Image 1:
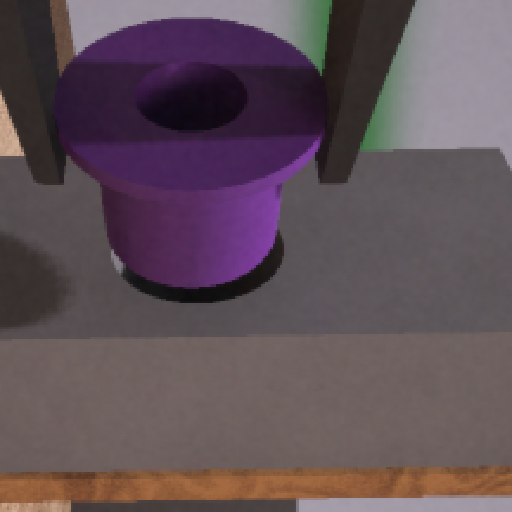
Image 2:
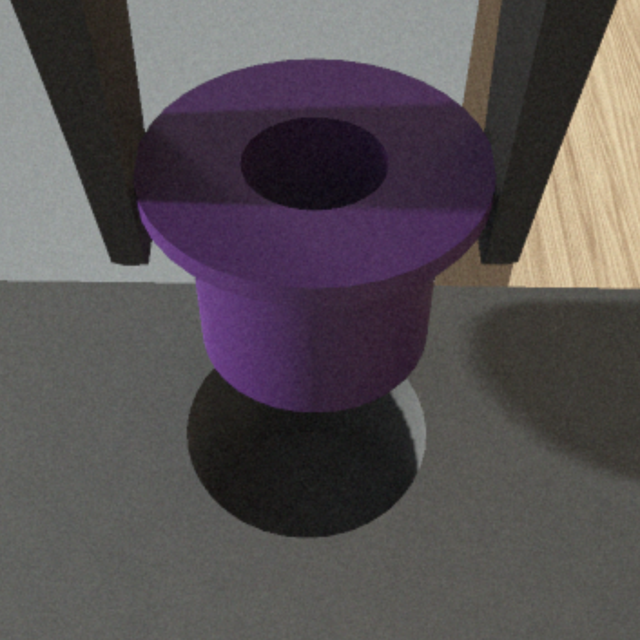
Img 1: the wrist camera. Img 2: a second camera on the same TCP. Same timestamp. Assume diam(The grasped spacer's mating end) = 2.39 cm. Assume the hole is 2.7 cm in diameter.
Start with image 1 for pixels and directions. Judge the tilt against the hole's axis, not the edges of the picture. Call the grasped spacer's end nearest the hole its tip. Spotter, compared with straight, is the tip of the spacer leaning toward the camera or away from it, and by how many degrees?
Away from the camera, 9°

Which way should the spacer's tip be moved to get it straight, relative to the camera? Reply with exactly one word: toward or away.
toward

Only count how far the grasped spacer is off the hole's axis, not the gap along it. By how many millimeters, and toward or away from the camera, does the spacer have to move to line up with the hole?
7.1 mm away from the camera.

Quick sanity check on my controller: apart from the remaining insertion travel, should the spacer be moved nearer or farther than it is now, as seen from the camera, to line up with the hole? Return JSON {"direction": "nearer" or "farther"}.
{"direction": "farther"}

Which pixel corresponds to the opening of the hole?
[197, 246]

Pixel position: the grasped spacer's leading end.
[191, 222]

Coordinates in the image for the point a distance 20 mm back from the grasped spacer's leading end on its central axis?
[191, 97]

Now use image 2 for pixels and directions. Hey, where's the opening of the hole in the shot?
[306, 429]

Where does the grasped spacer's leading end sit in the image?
[315, 326]

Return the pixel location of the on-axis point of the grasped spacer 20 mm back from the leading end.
[314, 164]

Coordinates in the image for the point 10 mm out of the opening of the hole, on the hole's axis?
[307, 380]

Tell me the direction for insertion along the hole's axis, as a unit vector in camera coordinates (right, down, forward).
[-0.02, 0.40, 0.92]

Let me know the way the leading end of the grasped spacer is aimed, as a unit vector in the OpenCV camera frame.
[0.00, 0.54, 0.84]

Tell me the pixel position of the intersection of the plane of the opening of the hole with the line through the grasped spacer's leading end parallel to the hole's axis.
[313, 375]

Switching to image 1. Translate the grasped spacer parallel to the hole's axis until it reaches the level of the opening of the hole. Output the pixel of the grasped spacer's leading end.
[192, 275]
